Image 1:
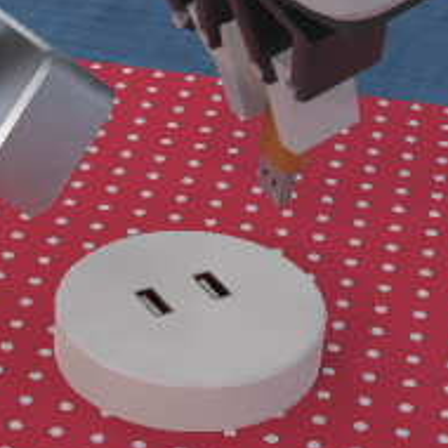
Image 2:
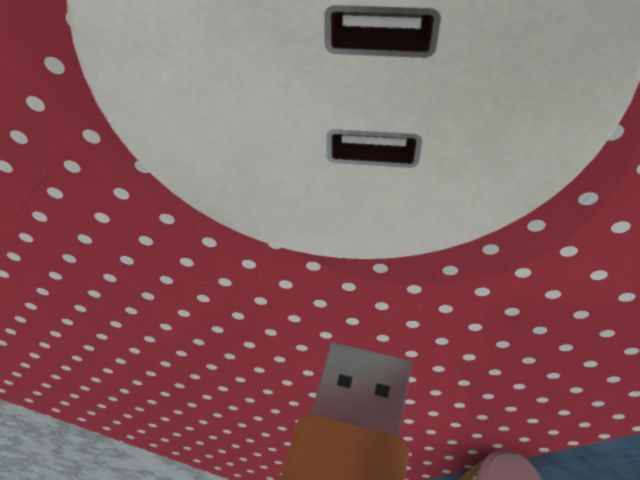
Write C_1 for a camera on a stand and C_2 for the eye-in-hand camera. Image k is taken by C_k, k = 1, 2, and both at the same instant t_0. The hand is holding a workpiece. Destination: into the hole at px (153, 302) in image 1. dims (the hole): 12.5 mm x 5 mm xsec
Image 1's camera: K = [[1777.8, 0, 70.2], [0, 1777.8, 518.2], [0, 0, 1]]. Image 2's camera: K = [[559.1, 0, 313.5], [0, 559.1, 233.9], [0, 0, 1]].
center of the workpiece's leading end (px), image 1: [273, 192]
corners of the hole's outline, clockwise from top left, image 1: [135, 292], [150, 288], [172, 311], [156, 315]
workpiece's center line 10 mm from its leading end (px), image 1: [279, 163]
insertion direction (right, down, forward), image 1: [-0.02, 0.75, 0.67]
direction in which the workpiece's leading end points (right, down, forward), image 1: [-0.08, 0.66, 0.75]
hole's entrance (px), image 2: [380, 32]
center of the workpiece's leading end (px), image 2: [370, 357]
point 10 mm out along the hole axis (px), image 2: [376, 78]
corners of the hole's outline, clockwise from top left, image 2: [330, 11], [434, 14], [429, 52], [331, 48]
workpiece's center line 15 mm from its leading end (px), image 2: [347, 457]
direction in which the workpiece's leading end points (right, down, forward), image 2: [0.26, -0.74, 0.62]
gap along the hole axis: 24.5 mm
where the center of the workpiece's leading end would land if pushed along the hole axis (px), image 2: [378, 232]
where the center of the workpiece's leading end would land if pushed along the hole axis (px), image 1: [265, 265]
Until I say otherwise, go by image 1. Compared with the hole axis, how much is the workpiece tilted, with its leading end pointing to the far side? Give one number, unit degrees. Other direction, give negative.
6.7
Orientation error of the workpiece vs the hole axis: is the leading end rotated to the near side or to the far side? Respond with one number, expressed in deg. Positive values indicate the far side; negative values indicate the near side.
6.7
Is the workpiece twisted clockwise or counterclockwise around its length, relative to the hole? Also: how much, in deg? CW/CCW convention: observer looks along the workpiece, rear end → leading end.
clockwise, 1.7°
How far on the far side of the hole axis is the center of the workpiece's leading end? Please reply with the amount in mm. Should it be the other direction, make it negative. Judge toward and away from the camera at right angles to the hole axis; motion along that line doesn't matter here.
22.5
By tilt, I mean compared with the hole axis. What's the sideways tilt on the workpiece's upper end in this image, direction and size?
Right, 4.3°
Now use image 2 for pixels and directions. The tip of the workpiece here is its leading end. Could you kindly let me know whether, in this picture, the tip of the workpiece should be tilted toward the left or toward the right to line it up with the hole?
The tip should be tilted toward the left.
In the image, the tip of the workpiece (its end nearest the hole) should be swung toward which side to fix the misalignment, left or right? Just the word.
left
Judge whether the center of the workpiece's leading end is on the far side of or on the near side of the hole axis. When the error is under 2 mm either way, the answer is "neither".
far side
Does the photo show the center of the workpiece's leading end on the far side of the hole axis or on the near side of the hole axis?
far side
